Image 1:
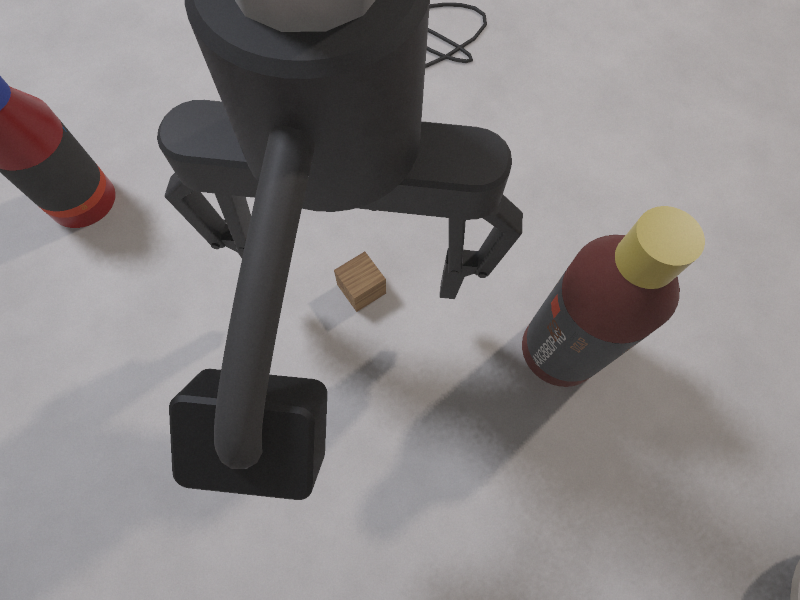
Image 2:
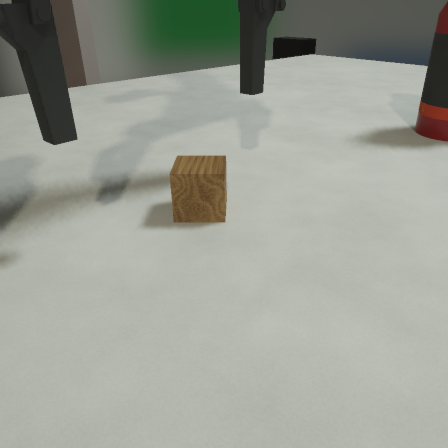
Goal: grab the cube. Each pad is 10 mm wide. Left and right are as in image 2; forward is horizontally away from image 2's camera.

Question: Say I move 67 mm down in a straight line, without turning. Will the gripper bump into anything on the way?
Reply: Yes
